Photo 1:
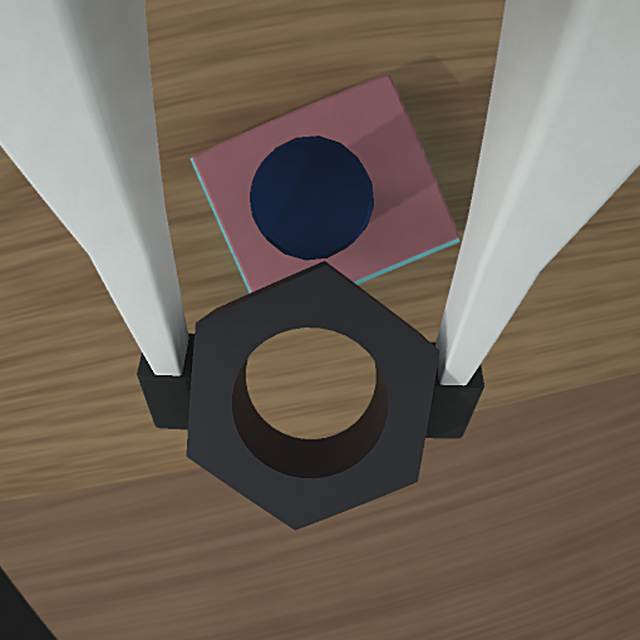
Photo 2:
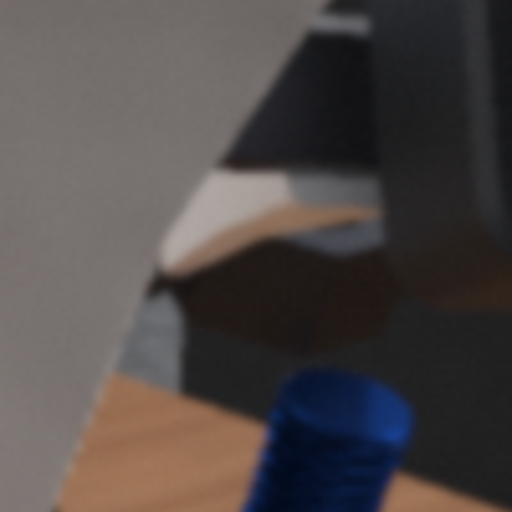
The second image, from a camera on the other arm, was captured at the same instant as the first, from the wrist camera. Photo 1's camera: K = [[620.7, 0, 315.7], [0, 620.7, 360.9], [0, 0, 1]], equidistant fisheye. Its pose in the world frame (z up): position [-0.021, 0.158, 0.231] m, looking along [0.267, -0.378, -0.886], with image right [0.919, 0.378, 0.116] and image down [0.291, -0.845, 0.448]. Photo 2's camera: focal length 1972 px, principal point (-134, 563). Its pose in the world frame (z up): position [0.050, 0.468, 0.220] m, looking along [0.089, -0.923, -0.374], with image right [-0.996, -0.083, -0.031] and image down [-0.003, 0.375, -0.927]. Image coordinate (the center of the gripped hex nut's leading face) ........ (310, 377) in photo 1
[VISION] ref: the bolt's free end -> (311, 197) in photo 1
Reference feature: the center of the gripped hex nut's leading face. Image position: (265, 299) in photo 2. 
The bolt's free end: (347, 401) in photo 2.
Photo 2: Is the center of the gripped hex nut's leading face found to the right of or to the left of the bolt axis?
Left
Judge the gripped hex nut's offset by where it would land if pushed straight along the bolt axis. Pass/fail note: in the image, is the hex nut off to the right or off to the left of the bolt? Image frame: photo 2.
Off to the left
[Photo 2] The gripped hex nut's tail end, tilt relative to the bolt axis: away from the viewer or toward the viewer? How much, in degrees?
0°
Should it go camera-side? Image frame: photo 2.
Yes.
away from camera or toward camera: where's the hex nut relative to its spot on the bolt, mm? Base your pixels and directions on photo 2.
away from camera, 28.0 mm
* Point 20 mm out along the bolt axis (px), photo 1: (310, 188)
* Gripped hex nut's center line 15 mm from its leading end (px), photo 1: (310, 397)
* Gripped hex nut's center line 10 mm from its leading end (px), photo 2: (280, 249)
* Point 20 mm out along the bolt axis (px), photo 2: (383, 296)
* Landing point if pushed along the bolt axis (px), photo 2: (263, 304)
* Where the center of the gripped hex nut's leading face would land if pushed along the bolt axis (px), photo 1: (311, 375)
